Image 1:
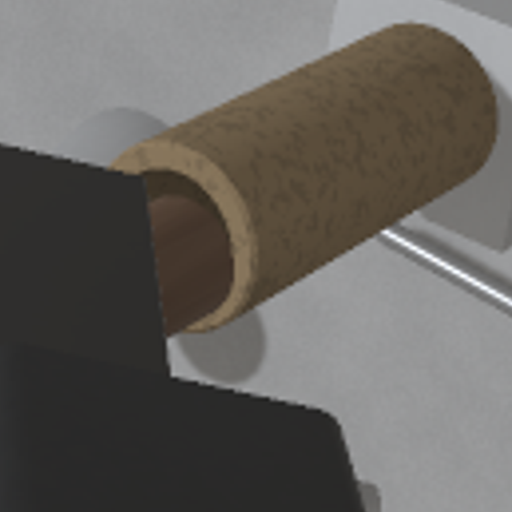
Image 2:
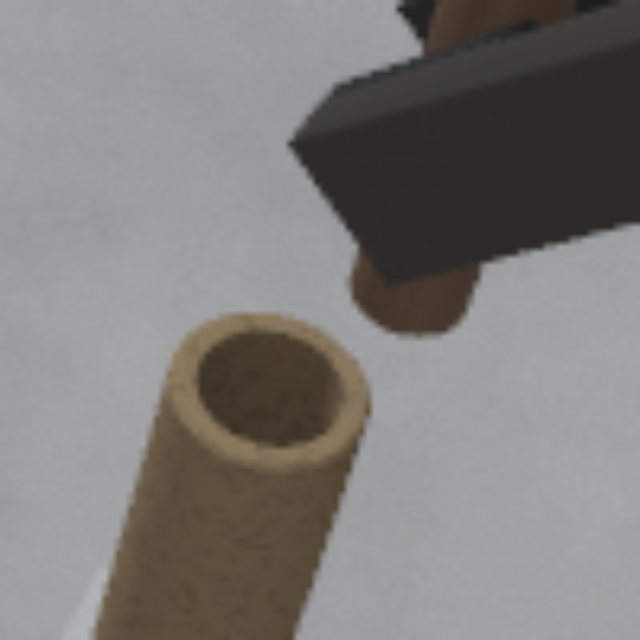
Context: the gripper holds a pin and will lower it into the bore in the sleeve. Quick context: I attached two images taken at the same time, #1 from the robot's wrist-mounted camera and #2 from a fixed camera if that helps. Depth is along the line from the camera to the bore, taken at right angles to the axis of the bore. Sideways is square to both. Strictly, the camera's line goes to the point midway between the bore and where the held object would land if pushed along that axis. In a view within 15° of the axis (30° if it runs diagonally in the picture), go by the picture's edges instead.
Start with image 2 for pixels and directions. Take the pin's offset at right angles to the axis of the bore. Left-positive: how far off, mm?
-7.6 mm
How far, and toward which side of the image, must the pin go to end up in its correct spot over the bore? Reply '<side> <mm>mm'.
left 7.6mm
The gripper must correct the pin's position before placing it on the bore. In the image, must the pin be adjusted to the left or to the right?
To the left
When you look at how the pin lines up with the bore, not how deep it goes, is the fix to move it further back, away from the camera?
No
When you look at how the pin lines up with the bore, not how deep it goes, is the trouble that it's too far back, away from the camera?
Yes
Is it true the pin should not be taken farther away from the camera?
Yes
